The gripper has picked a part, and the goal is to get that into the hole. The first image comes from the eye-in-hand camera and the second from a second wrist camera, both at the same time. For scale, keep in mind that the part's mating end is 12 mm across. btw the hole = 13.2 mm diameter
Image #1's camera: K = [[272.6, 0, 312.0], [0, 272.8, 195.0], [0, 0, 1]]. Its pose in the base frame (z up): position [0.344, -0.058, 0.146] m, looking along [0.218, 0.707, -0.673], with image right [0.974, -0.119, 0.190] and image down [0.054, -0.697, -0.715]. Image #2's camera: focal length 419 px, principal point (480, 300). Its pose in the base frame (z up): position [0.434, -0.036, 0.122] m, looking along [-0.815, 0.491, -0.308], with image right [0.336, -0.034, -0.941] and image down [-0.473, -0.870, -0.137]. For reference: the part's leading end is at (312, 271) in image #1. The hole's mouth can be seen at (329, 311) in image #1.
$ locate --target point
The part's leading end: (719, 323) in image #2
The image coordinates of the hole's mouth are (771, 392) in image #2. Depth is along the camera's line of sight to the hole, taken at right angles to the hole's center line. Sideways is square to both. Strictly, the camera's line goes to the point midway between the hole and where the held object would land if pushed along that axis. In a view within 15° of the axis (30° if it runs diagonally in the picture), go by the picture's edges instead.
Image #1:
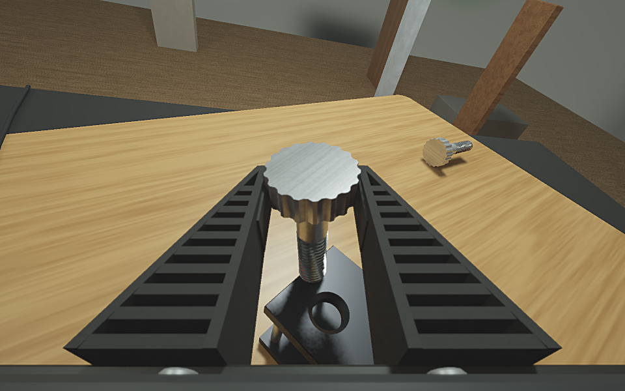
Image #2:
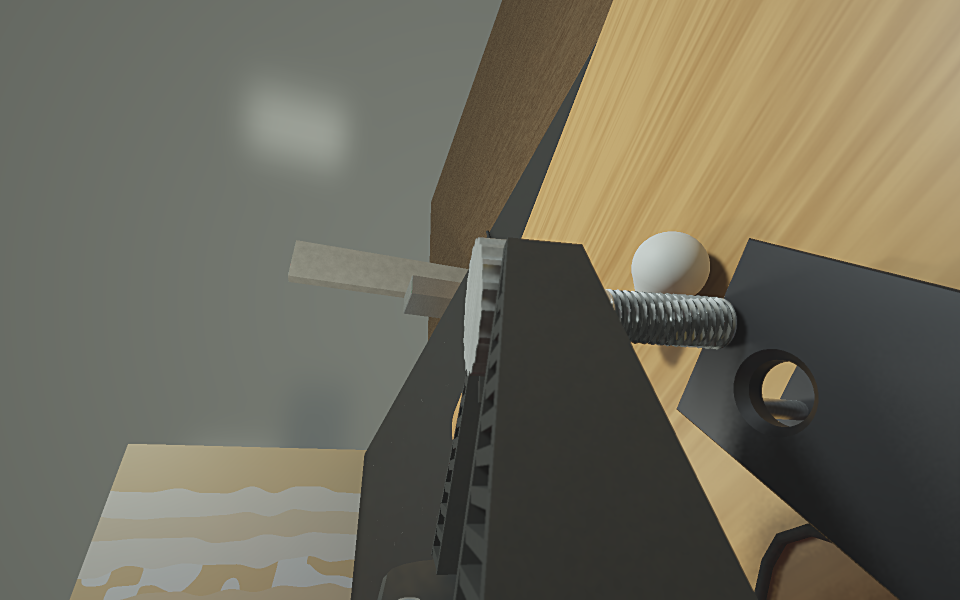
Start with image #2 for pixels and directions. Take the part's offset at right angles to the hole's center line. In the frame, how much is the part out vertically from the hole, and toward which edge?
13.0 mm, toward the top edge

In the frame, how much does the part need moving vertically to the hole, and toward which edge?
13.0 mm, toward the bottom edge

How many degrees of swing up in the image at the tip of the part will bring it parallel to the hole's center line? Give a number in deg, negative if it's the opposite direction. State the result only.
-4

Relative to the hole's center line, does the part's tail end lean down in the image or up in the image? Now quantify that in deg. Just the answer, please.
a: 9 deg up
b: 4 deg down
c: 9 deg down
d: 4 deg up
b

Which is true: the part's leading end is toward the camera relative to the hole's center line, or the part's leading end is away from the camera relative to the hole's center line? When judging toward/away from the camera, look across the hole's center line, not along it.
Away

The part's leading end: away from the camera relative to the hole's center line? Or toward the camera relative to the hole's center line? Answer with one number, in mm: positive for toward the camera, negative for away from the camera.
-12.7

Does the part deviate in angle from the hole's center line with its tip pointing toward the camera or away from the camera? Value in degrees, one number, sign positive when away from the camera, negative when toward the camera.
-10

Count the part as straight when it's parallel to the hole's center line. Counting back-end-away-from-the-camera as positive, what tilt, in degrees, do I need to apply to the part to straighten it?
-10 degrees
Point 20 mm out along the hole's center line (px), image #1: (342, 287)
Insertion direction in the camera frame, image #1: [-0.19, 0.72, 0.67]
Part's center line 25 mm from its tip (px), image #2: (616, 316)
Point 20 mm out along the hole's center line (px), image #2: (693, 384)
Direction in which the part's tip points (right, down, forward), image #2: [0.99, 0.07, 0.14]
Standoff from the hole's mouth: 1.2 mm
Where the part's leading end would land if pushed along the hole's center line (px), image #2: (723, 323)
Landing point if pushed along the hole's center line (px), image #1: (311, 272)
